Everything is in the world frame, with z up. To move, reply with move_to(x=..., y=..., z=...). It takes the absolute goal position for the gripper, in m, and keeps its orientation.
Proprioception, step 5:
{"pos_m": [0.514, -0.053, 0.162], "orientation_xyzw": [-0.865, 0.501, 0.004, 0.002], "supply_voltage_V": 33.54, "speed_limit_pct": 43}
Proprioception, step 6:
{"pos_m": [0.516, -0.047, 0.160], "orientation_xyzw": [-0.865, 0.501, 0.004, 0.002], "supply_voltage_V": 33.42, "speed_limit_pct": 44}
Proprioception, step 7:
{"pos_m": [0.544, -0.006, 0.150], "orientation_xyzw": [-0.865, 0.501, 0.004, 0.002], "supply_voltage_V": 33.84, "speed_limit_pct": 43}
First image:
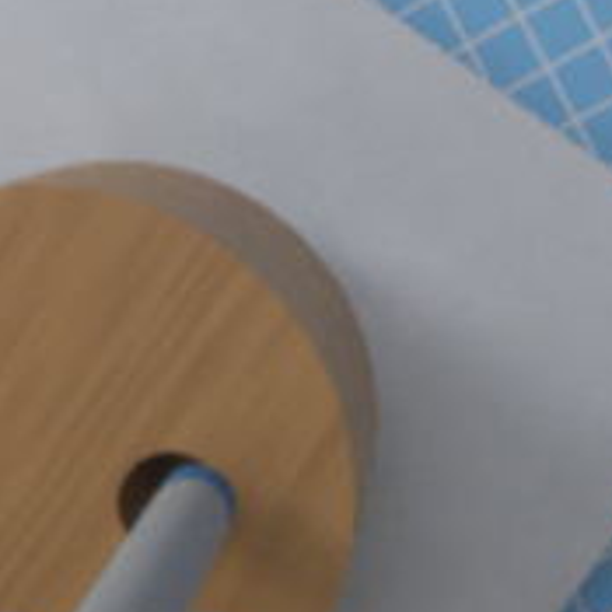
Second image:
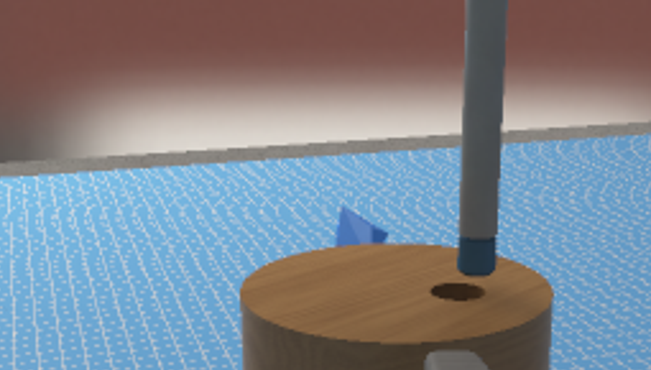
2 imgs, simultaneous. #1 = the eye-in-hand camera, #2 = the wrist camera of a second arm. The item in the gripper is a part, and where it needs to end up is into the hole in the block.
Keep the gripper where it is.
move_to(x=0.544, y=-0.006, z=0.150)

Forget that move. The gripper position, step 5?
[0.514, -0.053, 0.162]
